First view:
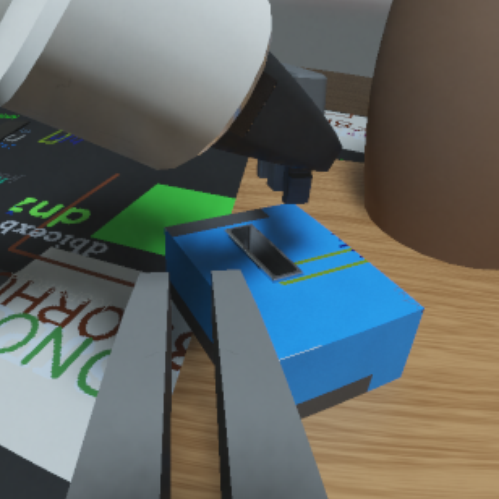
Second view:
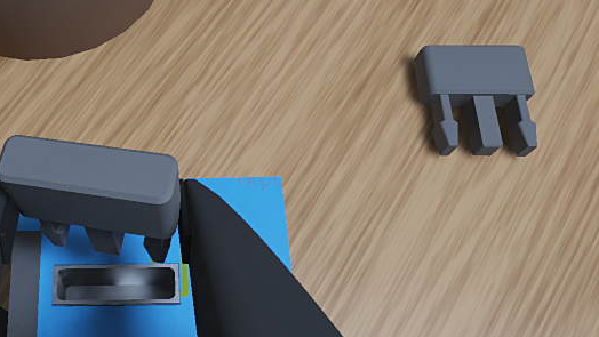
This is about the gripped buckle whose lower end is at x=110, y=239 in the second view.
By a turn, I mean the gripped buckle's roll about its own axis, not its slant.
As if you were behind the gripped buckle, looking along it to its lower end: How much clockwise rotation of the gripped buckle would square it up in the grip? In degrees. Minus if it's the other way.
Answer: -12
